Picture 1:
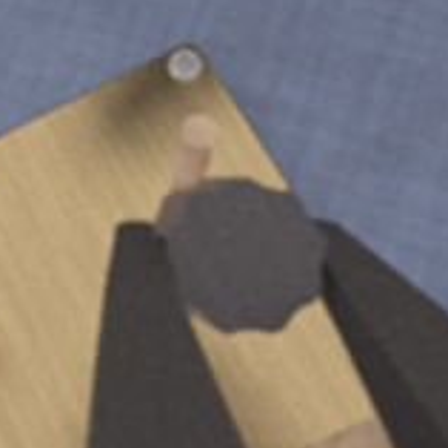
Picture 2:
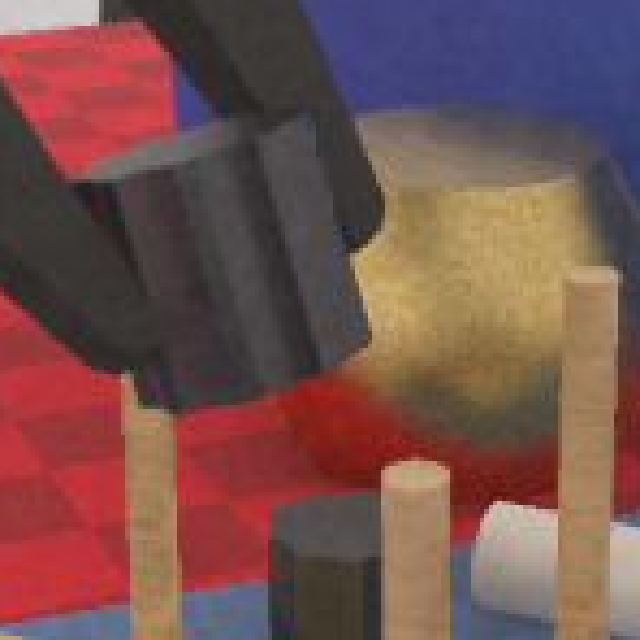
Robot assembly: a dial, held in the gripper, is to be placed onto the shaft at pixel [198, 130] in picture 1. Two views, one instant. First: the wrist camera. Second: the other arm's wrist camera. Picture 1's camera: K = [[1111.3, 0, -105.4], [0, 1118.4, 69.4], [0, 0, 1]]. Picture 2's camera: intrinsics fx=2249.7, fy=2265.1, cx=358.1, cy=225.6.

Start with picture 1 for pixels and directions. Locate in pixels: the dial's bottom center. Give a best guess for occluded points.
x=213, y=247
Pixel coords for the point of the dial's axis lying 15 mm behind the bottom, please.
x=238, y=254
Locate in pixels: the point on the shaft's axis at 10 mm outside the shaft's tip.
x=203, y=108
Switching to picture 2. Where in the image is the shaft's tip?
x=416, y=474
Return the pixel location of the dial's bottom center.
x=257, y=371
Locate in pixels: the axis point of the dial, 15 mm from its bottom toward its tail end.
x=205, y=196
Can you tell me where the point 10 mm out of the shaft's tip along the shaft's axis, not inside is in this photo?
x=416, y=352
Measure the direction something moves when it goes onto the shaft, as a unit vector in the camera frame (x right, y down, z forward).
[0.00, 0.95, 0.32]
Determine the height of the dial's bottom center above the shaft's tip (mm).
3 mm
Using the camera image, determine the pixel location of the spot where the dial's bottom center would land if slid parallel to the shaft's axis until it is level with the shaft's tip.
x=257, y=405
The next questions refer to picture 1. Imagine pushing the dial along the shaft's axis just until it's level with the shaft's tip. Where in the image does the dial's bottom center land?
x=211, y=252
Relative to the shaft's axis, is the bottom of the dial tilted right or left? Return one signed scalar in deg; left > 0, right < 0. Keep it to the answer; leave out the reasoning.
11
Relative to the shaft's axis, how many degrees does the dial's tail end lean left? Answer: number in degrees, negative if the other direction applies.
-11
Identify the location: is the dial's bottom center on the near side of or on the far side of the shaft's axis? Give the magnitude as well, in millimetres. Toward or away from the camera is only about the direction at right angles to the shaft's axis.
near side, 18 mm
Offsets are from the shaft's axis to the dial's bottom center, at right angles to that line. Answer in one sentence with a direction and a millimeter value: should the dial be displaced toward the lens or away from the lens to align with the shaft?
It should be displaced 18 mm away from the lens.
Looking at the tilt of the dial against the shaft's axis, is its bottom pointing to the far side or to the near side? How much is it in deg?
far side, 14°
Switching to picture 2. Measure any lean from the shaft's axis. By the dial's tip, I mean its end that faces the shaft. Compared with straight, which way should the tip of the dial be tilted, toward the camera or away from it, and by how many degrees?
Away from the camera, 8°
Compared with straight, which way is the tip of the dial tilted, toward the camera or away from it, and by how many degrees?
Toward the camera, 8°
